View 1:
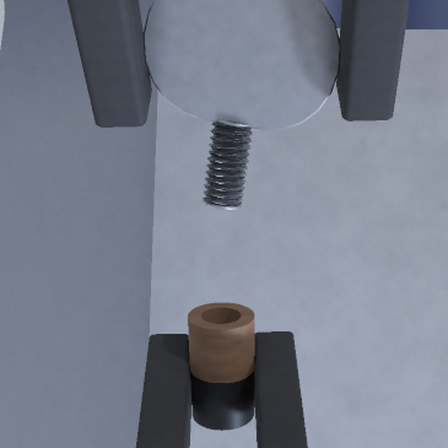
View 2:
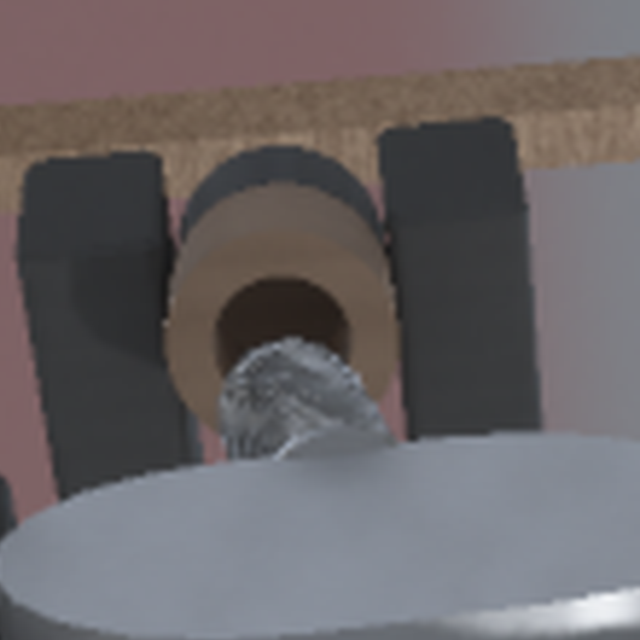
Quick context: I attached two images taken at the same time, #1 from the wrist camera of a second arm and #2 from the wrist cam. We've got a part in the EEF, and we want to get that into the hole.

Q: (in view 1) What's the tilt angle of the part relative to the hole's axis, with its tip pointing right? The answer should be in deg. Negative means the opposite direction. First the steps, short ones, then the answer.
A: Tip at (222, 204)
30 mm back along its center line: (244, 36)
If it were straight, that would be at (218, 33)
The difference has a component of 26.1 px right
At about 5.73 px/mm, that's 26.1 / 5.73 = 4.6 mm
Its rear end leans asin(4.6 / 30) = 9° that way, so its tip points left
Answer: -9
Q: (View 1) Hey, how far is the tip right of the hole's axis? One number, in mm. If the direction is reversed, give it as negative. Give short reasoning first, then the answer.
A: Tip at (222, 204), hole at (221, 315)
Gap along the axis ≈ 22.5 mm
Pushed straight in, it lands at (224, 310)
Its miss has a component of 2.8 px right
Scale that way ≈ 4.79 px/mm
Offset = 2.8 / 4.79 = 0.6 mm
Answer: 0.6
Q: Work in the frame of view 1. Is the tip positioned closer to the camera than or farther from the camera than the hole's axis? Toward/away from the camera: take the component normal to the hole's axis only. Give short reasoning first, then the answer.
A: View 1: tip at (222, 204), hole at (221, 315)
View 2: tip at (289, 410), hole at (282, 343)
Let g be the gap along the axis, d the offset away from view 1's camera, and s the offset to the right in view 1
s ≈ 0.6 mm
In view 1 it looks 21.6 mm out along the axis: 0.91 g + 0.41 d = 21.6
In view 2 it looks 3.6 mm out along the axis: 0.27 g - 0.96 d - 0.11 s = 3.6
Solving: g = 22.6 mm, d = 2.5 mm
Answer: farther
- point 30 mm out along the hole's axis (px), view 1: (218, 168)
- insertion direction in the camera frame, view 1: [-0.01, 0.89, 0.46]
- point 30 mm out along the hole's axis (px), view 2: (284, 502)
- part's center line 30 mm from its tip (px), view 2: (395, 597)
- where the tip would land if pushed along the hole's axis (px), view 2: (287, 300)
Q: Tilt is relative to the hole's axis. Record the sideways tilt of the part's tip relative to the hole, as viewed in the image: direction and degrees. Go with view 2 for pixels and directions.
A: Left, 9°
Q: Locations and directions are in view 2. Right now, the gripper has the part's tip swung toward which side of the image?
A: Left
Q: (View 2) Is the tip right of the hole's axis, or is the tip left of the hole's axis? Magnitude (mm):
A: right, 0.3 mm
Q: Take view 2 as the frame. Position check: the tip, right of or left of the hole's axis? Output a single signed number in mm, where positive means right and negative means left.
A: 0.3
